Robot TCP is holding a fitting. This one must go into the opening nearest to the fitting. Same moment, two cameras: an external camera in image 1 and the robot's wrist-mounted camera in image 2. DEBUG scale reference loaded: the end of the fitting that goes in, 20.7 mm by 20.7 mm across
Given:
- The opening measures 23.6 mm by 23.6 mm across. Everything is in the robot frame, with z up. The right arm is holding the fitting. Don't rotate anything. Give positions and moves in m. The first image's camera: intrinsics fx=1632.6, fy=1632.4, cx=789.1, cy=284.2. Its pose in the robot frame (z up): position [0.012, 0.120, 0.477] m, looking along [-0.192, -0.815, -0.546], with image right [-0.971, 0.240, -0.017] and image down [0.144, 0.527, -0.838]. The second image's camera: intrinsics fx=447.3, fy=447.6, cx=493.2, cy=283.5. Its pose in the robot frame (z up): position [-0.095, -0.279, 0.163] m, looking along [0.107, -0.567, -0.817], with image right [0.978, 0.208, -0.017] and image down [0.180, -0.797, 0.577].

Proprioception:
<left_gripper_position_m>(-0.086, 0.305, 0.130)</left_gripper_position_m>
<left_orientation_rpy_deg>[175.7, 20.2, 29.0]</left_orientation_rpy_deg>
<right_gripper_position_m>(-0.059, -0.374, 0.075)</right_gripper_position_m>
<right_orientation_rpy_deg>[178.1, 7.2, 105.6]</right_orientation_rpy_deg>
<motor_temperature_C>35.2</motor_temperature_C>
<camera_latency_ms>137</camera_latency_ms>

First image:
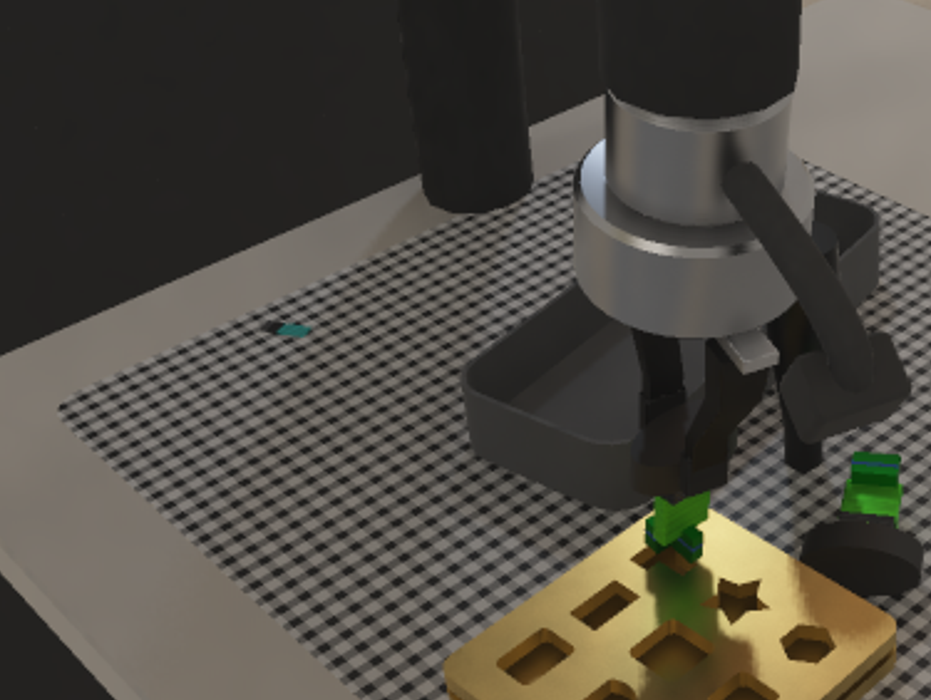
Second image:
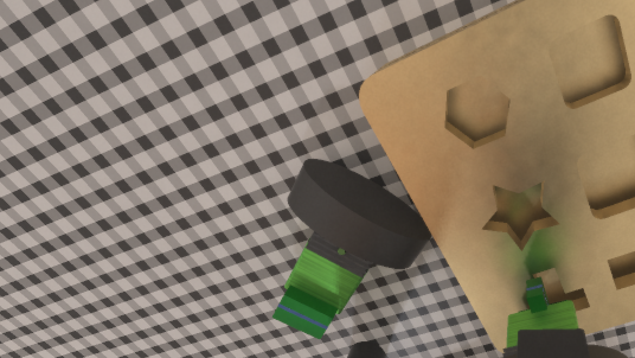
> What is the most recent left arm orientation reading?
[175.7, 20.2, 29.0]
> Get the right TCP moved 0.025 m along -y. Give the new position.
(-0.059, -0.399, 0.075)
